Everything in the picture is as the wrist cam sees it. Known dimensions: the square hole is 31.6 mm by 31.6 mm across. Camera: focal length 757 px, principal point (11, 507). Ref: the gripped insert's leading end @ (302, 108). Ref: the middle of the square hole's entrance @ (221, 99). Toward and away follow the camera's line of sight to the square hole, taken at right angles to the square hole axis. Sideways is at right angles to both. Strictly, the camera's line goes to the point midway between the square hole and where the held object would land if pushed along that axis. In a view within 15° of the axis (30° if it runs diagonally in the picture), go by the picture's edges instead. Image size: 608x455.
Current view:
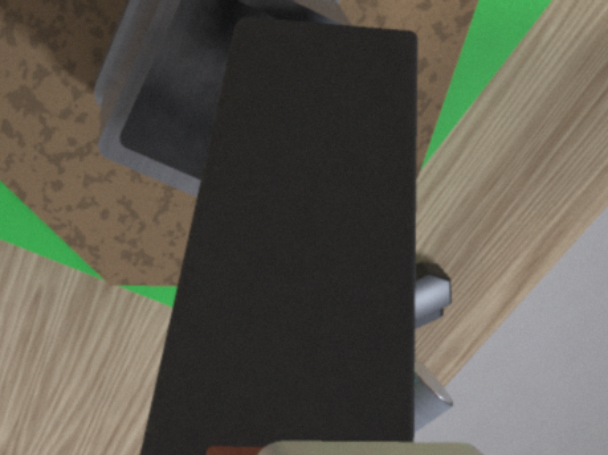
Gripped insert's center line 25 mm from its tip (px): (291, 191)
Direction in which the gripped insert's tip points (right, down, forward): [0.26, -0.84, 0.48]
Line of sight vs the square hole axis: 19°
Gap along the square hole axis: 0.60 cm
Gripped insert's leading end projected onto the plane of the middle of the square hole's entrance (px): (298, 97)
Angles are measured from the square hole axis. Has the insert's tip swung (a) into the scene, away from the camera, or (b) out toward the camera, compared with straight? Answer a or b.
b
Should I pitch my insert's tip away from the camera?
Yes.
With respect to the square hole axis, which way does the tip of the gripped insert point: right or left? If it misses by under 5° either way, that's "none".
Right
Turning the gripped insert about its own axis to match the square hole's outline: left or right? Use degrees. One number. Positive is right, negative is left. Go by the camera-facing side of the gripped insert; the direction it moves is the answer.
20
